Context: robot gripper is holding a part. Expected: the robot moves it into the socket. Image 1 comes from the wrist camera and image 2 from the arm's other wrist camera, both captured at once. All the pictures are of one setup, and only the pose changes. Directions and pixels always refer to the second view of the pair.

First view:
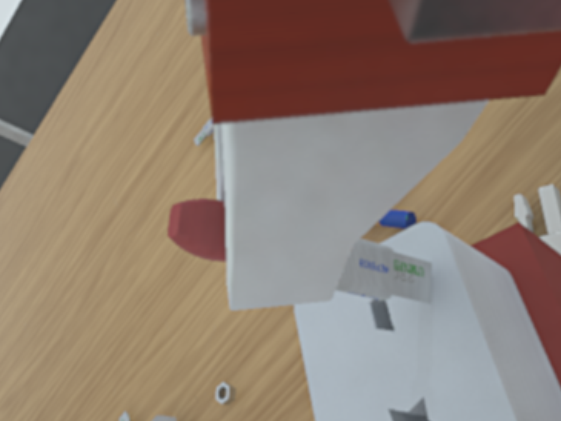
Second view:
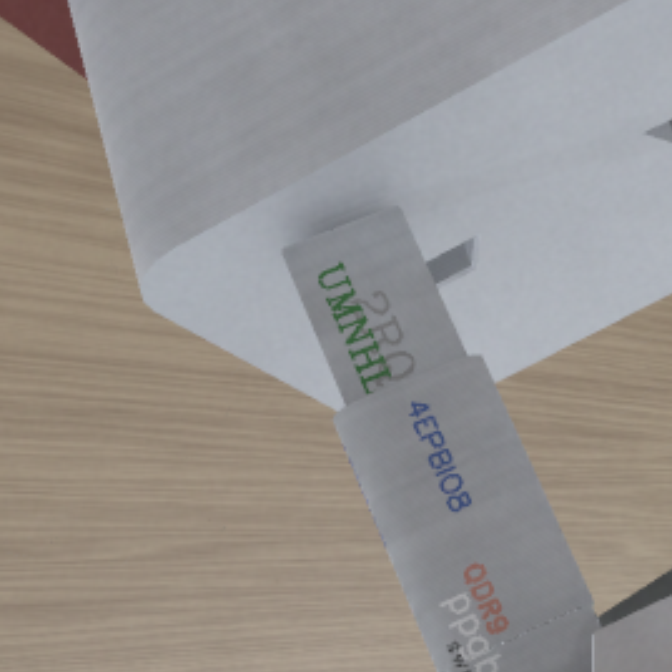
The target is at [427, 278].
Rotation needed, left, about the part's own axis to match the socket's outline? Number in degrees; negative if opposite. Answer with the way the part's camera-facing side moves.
+23

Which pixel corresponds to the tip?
[341, 233]

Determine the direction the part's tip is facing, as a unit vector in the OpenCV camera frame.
[-0.42, -0.86, 0.30]

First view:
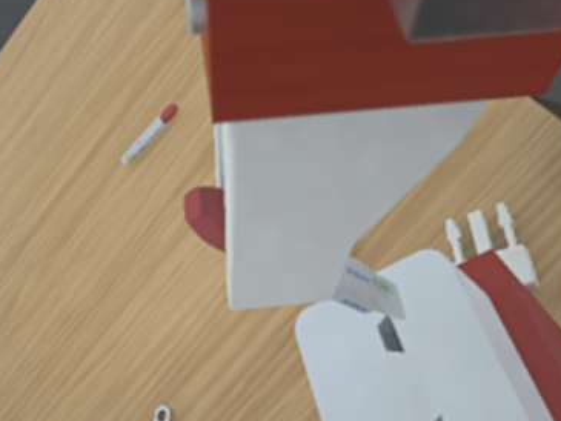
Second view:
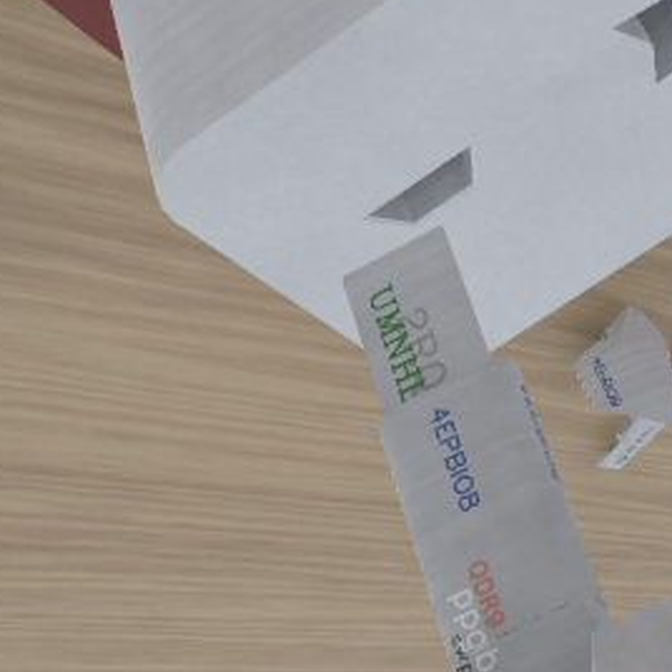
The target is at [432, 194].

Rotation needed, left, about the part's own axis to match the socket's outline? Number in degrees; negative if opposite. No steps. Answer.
+5

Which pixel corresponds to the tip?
[400, 257]

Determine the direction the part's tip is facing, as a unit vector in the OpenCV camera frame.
[-0.34, -0.81, 0.49]

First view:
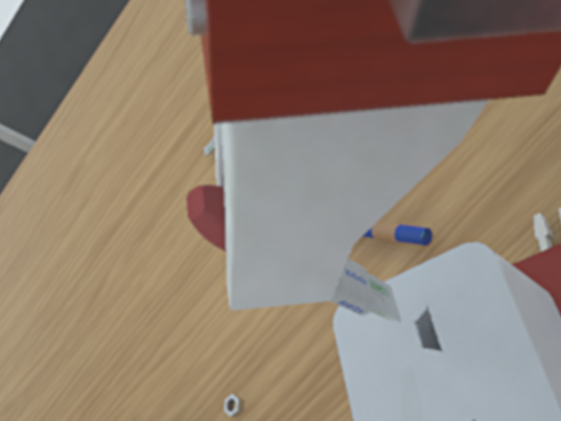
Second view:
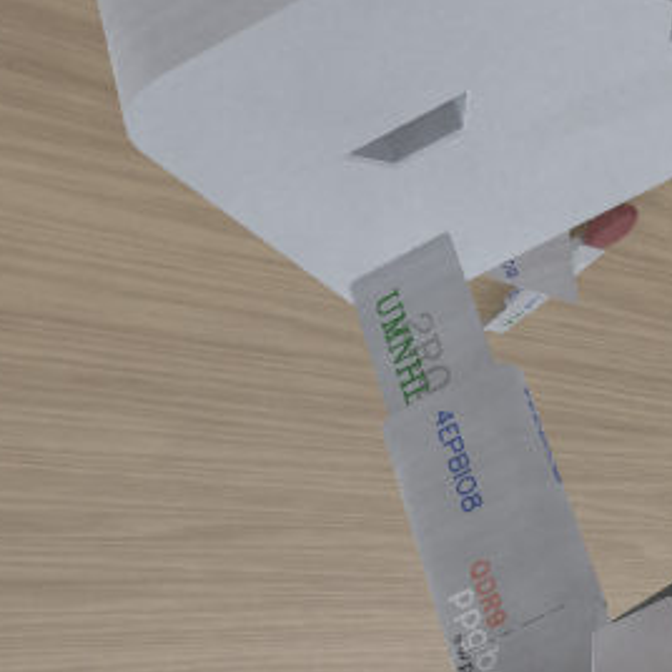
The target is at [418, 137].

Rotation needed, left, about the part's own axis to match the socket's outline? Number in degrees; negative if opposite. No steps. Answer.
0

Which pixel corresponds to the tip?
[406, 264]

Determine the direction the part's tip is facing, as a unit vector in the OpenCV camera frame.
[-0.33, -0.79, 0.51]

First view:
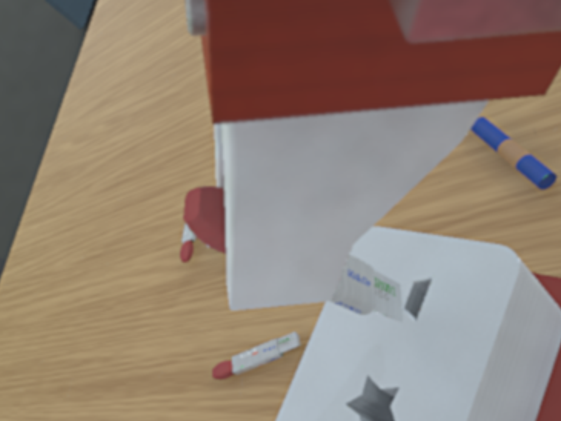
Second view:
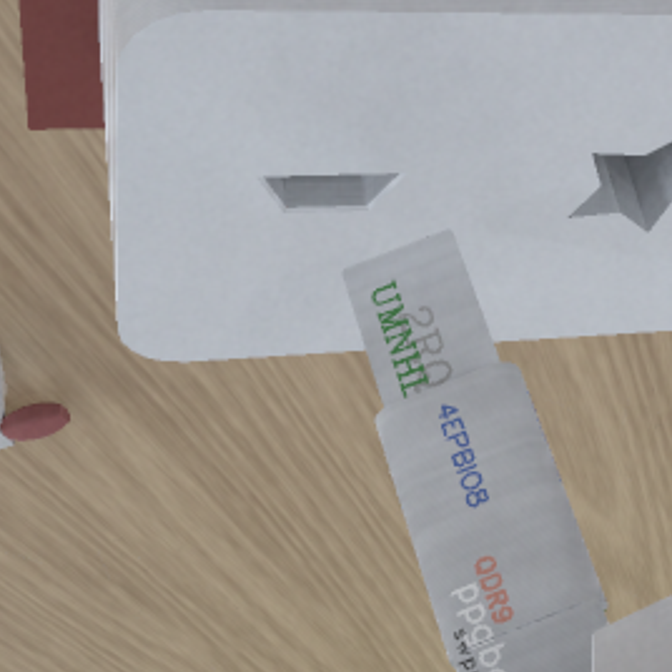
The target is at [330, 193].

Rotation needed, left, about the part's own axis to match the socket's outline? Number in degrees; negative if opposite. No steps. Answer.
-23

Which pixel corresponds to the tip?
[400, 257]

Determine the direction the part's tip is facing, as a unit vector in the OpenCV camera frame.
[-0.34, -0.81, 0.49]

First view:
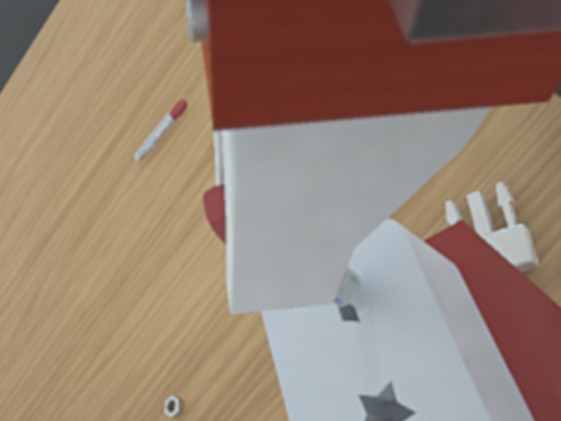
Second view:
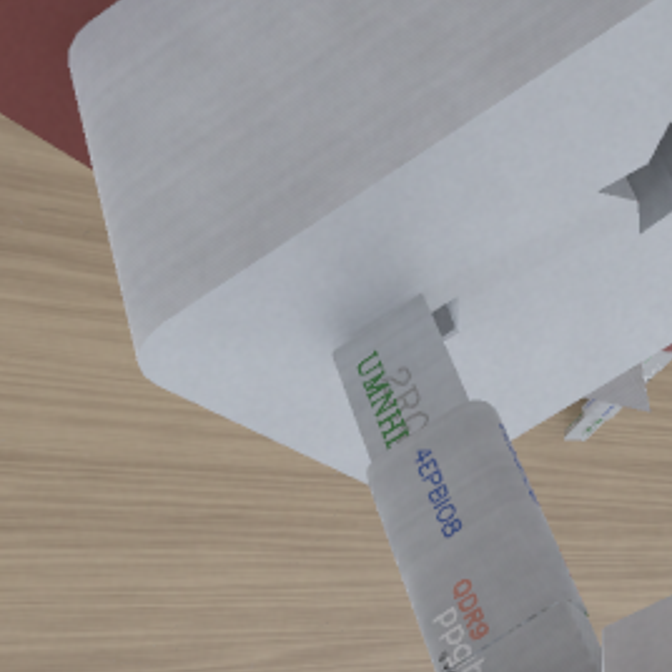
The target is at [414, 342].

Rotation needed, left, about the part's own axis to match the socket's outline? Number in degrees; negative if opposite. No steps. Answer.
+4

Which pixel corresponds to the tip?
[385, 330]

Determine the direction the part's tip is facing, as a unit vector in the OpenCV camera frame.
[-0.37, -0.66, 0.65]
